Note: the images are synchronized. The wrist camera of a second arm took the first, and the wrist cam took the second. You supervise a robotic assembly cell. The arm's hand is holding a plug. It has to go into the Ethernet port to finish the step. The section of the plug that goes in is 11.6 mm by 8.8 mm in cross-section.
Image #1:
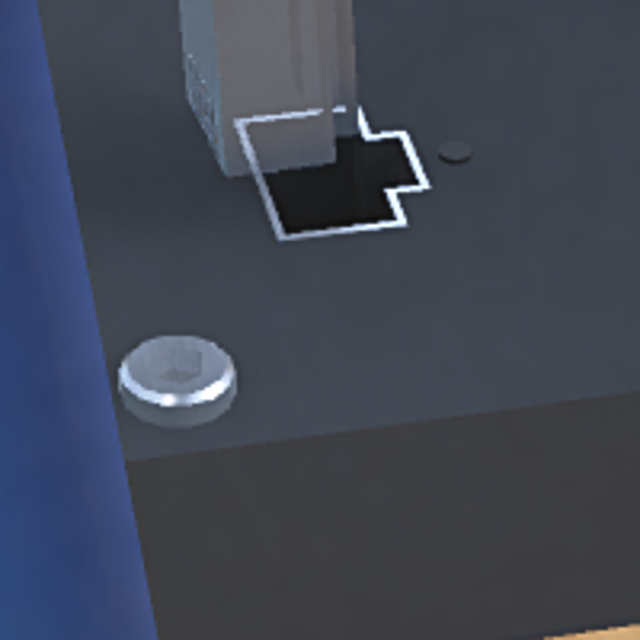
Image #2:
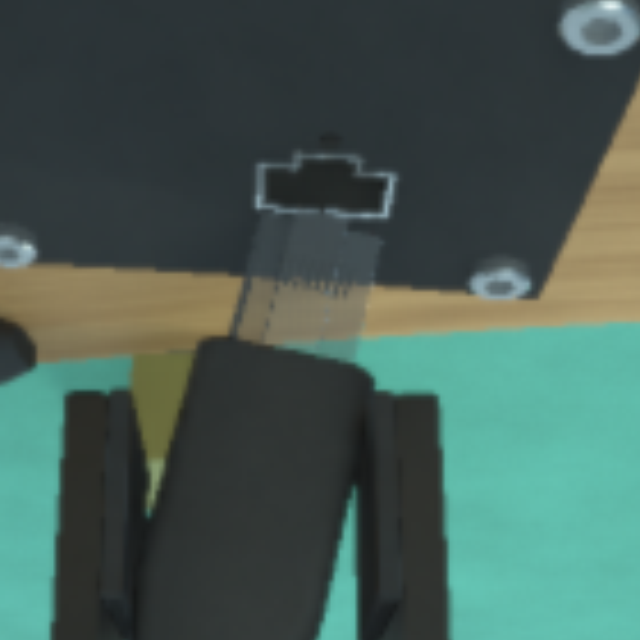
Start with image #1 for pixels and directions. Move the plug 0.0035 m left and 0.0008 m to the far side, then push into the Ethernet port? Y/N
No. That move goes the wrong way. Swing the plug's back end 3 degrees right and 9 degrees to the near side, pivoting on its tip. Shift the plug 0.0035 m right and 0.0008 m to the far side. Then push it straight in.
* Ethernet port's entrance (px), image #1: (319,172)
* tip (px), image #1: (260,132)
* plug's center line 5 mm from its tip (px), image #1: (255,55)
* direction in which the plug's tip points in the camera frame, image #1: [0.01, 0.81, 0.59]
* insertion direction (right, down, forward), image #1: [-0.05, 0.71, 0.70]
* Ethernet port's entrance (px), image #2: (324,191)
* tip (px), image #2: (320,239)
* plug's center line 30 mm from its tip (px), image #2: (249,526)
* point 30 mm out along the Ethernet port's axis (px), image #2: (307,483)
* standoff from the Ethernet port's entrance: 0.0034 m
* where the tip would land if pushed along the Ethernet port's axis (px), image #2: (322,211)
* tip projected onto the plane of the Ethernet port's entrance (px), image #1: (261,179)
